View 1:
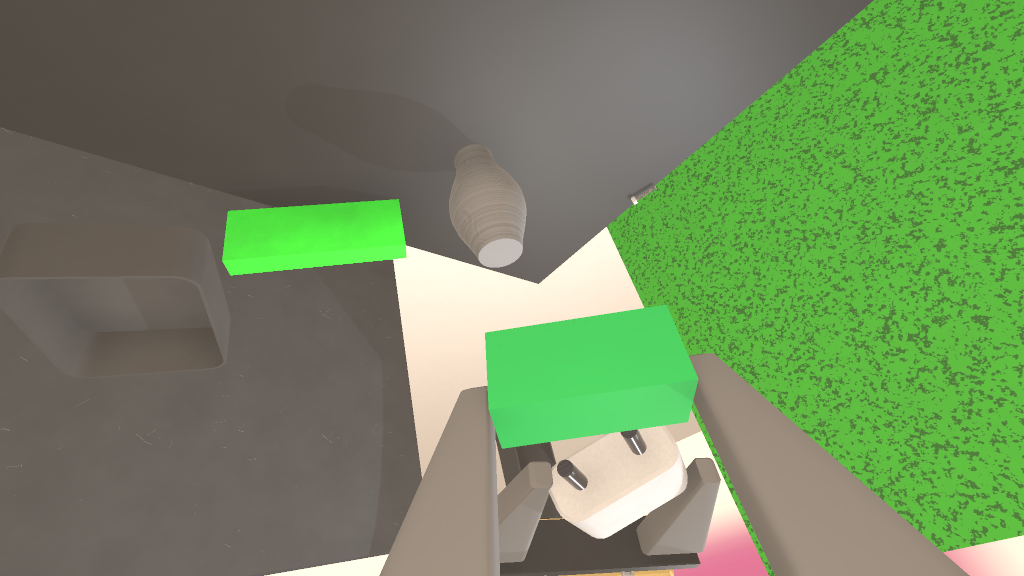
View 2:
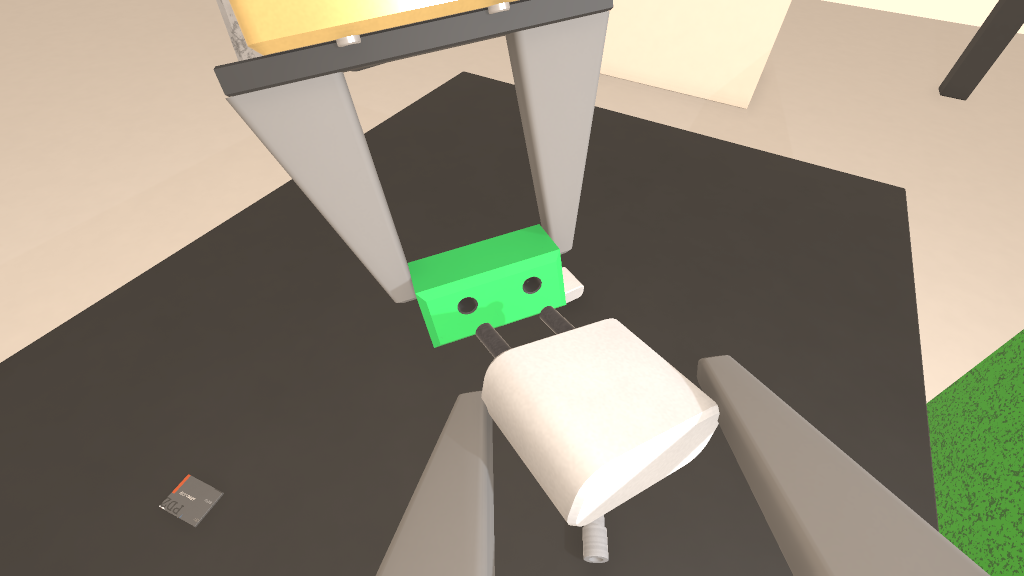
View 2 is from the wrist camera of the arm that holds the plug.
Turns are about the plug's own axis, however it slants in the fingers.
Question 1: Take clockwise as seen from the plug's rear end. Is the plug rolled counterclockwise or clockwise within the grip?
clockwise

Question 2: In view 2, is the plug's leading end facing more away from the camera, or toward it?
away
